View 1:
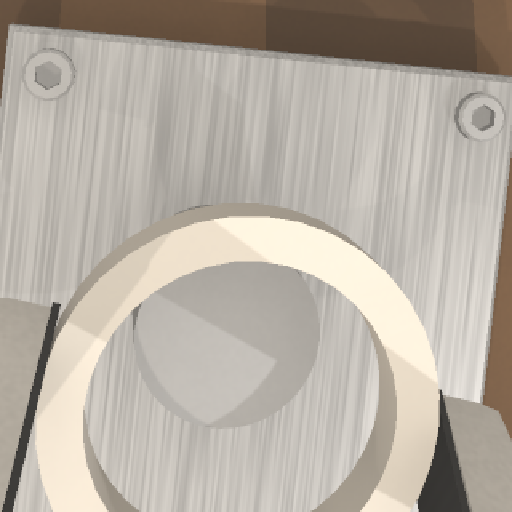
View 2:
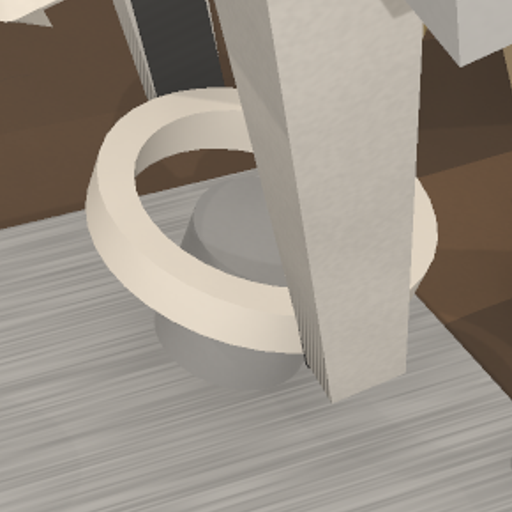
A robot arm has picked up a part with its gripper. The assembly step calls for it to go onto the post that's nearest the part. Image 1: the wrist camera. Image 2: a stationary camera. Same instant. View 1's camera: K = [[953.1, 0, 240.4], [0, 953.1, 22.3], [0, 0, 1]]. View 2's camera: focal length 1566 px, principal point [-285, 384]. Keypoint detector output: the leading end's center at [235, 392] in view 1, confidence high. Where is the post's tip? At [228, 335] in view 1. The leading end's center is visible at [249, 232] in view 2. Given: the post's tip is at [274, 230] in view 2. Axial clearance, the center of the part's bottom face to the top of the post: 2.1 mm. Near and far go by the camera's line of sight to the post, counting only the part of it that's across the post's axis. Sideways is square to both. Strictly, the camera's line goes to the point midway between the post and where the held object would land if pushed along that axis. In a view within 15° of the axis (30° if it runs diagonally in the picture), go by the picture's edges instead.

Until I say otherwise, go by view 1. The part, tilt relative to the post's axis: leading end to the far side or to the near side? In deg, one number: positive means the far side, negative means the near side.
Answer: 0
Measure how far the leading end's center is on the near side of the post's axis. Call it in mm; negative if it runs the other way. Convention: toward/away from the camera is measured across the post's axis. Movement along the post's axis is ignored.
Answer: -5.1
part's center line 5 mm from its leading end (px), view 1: [241, 413]
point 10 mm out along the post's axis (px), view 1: [240, 372]
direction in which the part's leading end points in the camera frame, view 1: [-0.13, -0.03, 0.99]
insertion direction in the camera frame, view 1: [-0.13, -0.03, 0.99]
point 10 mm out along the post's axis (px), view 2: [300, 169]
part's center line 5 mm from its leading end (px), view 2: [261, 202]
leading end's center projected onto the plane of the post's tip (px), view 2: [243, 245]
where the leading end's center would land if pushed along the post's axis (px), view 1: [232, 384]
